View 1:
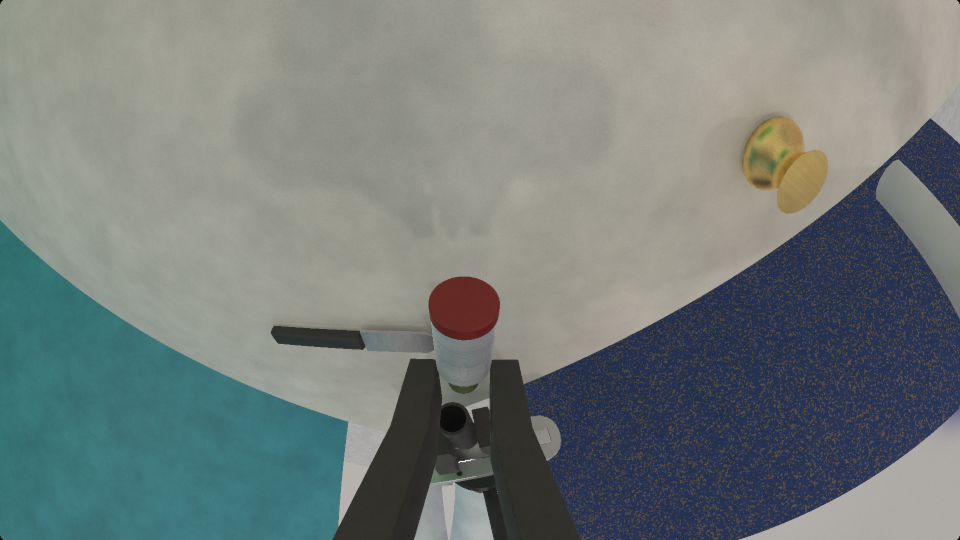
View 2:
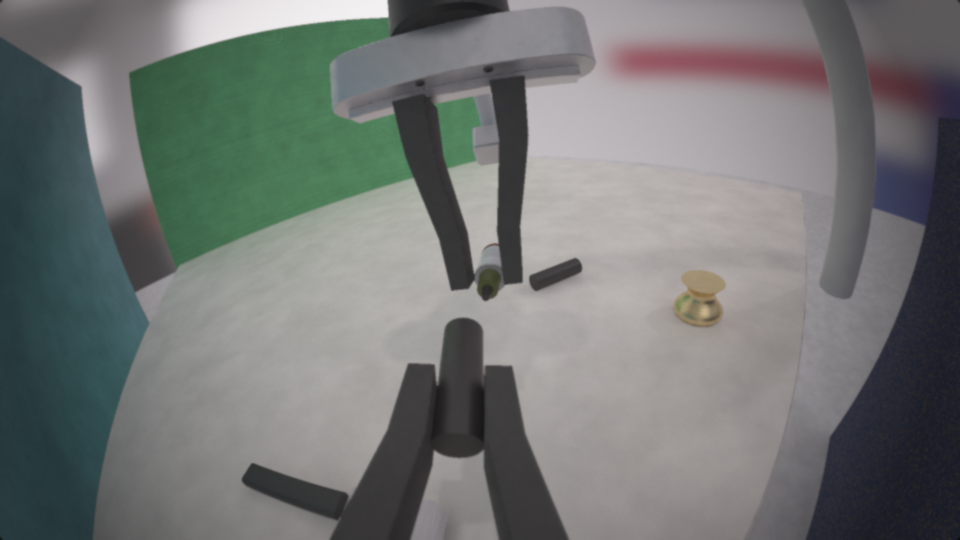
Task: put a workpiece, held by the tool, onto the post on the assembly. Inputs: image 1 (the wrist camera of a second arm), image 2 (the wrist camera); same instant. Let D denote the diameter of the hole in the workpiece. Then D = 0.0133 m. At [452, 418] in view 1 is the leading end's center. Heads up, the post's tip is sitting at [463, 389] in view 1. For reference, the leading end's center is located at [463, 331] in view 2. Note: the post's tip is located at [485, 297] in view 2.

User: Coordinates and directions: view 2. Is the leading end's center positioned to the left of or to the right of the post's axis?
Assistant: Left

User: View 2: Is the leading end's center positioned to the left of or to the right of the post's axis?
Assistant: Left

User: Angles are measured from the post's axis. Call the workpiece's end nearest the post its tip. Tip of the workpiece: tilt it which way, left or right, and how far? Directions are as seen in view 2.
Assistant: 9° to the right

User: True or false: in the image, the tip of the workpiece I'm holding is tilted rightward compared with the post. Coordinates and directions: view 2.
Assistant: False

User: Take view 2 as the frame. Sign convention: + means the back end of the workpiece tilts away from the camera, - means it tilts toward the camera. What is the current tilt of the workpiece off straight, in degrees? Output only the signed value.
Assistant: +5
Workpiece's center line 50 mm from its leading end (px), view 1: [464, 435]
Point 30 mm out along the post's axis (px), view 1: [463, 415]
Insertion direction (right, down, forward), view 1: [0.04, -0.70, -0.71]
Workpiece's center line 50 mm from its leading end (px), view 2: [457, 434]
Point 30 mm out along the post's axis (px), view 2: [476, 332]
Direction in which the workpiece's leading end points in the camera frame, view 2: [0.00, -0.52, 0.86]
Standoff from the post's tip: 31 mm
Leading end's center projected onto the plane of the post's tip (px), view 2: [474, 296]
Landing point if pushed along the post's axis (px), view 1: [449, 392]

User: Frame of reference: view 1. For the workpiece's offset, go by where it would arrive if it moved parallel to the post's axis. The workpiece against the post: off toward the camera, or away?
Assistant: toward the camera

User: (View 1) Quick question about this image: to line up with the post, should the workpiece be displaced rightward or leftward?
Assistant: It should be displaced rightward.
